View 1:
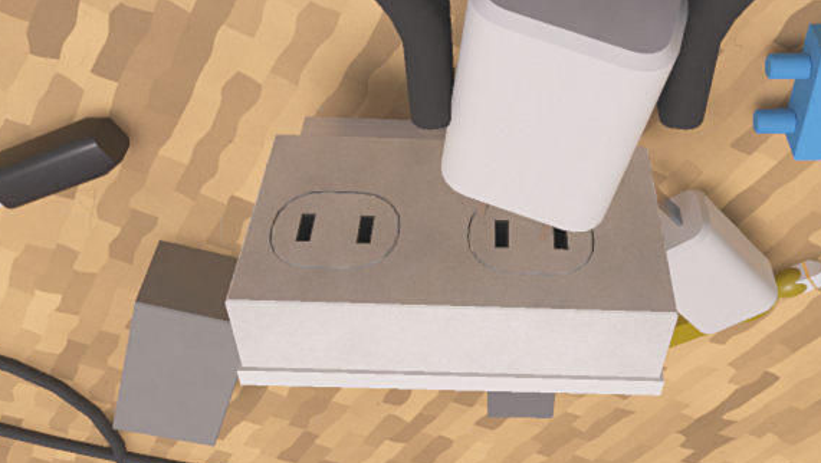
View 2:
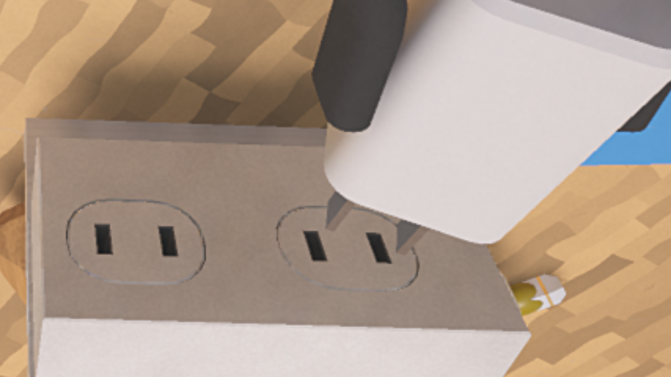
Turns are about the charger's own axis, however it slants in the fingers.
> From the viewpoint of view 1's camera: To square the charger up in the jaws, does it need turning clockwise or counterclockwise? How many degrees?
Counterclockwise, 17.0°
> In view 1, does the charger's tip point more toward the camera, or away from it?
Away
